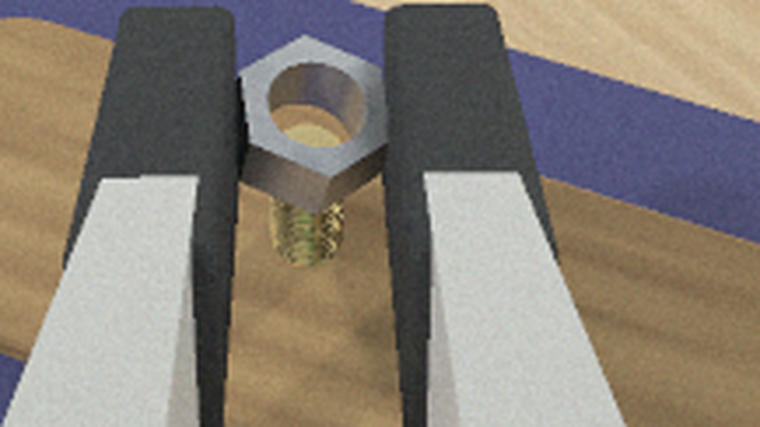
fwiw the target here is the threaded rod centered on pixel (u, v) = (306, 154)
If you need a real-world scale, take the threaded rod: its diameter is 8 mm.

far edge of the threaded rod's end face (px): x=305, y=123
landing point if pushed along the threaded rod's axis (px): x=305, y=232
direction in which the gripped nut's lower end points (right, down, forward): [-0.20, 0.62, 0.75]
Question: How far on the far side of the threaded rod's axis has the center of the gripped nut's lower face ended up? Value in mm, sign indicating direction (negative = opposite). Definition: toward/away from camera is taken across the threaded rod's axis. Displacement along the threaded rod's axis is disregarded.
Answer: -9.0
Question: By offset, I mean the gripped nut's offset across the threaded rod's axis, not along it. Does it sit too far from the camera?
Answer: No.
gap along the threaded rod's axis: 15.9 mm
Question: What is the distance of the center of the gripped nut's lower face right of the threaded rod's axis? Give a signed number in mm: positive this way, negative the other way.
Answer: -0.2
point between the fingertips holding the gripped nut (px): x=310, y=99
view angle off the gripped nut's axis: 34 degrees
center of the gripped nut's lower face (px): x=303, y=145
